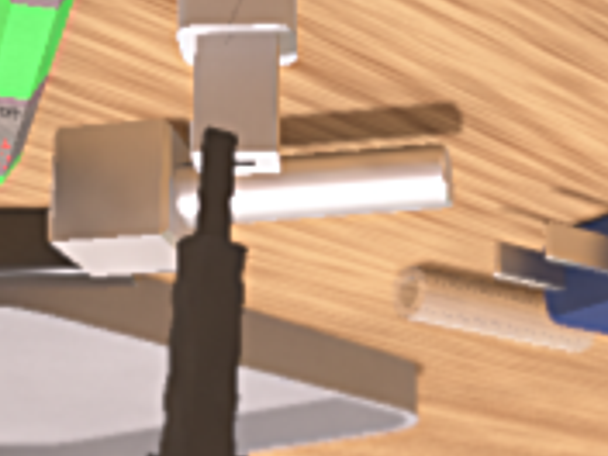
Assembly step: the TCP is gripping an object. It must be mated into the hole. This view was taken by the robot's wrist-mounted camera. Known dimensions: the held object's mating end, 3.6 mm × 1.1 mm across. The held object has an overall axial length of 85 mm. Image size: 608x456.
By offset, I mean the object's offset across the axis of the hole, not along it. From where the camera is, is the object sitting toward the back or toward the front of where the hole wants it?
front

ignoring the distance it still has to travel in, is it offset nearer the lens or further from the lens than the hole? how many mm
nearer the lens, 10.2 mm

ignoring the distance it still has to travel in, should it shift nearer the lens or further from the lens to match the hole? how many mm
further from the lens, 10.2 mm

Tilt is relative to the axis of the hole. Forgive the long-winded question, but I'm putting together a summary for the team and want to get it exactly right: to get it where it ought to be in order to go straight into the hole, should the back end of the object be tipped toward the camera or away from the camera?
Away

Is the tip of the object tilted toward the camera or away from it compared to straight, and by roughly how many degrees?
Away from the camera, 7°

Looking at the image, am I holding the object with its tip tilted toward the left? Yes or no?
No

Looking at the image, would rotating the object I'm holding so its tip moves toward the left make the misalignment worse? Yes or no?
No

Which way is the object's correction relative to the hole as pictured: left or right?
Right

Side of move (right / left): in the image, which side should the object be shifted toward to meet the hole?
Right

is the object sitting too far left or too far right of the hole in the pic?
too far left
